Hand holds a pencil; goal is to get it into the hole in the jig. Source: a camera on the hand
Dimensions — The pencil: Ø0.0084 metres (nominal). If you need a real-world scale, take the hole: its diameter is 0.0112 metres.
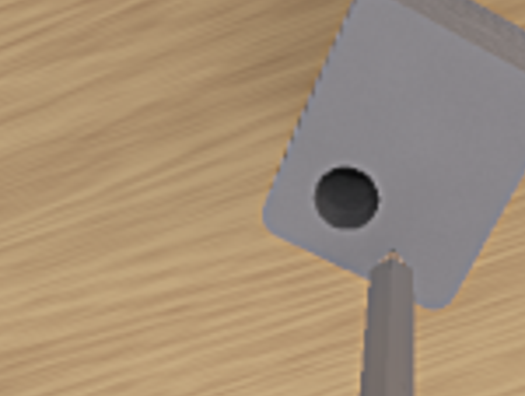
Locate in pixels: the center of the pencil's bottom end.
[392, 251]
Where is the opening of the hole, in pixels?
[346, 198]
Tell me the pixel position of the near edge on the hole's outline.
[350, 167]
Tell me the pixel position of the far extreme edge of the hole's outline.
[342, 229]
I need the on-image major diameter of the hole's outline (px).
66 px
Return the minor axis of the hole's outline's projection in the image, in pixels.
63 px
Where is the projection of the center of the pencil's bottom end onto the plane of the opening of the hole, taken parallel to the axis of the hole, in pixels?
[393, 251]
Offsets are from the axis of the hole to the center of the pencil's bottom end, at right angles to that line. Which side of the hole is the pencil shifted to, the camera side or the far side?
The far side, 8.1 mm.
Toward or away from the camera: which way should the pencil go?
Toward the camera
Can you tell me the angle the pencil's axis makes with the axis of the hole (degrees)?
1°
